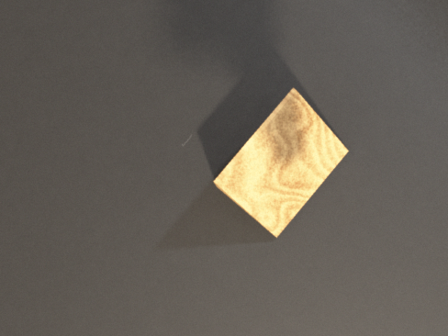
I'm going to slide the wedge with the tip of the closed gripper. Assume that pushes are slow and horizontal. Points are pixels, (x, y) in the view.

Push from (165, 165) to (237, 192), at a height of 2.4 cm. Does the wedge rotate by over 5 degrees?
Yes
